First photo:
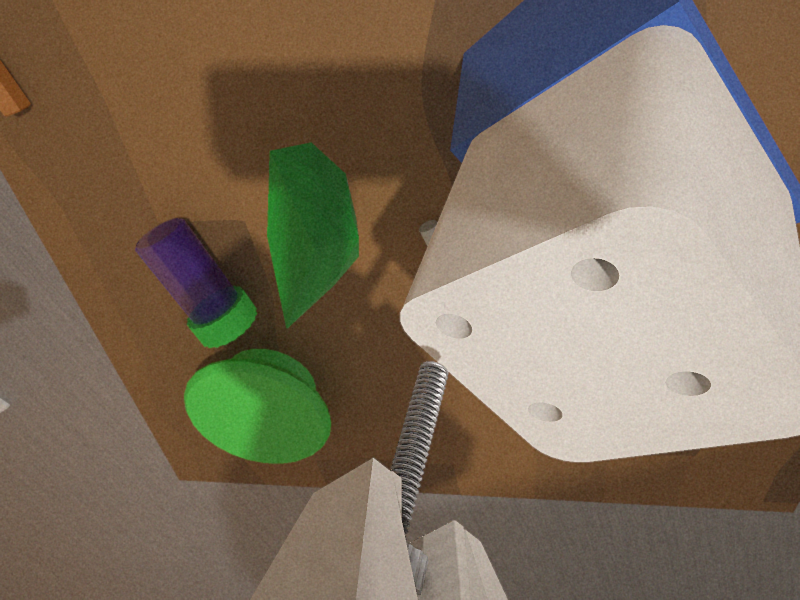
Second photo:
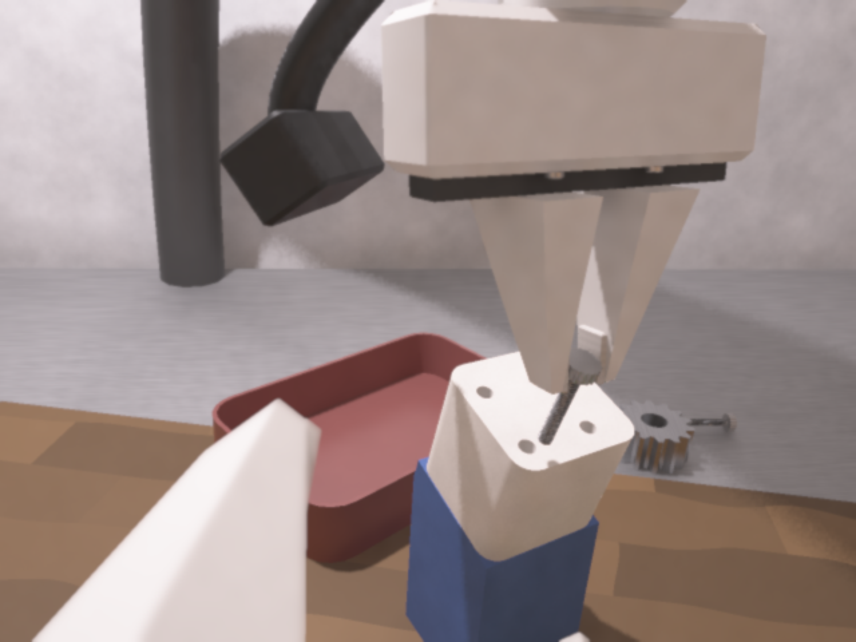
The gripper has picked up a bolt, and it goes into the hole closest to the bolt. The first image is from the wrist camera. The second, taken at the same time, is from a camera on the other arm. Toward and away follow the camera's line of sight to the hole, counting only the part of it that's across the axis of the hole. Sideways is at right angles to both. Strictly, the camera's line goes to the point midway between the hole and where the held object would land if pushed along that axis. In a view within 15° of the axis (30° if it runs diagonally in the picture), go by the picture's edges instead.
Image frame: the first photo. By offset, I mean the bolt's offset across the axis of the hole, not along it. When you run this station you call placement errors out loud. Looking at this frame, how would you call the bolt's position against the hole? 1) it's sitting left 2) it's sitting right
1
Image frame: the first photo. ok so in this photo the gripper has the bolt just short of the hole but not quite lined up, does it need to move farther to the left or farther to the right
farther to the right
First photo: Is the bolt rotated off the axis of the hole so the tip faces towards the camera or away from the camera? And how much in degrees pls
2.7° towards
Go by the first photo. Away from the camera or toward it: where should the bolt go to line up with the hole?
Toward it
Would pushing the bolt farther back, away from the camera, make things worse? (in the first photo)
Yes
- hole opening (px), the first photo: [453, 326]
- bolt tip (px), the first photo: [434, 368]
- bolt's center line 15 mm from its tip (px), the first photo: [411, 452]
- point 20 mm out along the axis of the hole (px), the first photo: [419, 430]
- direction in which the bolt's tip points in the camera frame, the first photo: [0.26, -0.77, 0.58]
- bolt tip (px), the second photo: [544, 440]
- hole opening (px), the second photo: [527, 446]
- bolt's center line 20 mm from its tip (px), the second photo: [566, 394]
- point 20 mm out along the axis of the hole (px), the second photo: [544, 402]
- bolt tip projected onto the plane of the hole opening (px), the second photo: [538, 453]
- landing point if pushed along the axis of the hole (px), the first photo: [444, 339]
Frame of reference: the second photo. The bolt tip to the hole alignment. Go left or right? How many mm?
4.2 mm left
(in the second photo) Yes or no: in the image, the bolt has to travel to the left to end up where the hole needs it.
Yes
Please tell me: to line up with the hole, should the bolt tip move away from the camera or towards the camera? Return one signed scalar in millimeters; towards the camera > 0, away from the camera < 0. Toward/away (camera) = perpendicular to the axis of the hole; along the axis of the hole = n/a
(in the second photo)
-0.9
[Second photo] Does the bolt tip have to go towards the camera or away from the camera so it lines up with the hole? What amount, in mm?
0.9 mm away
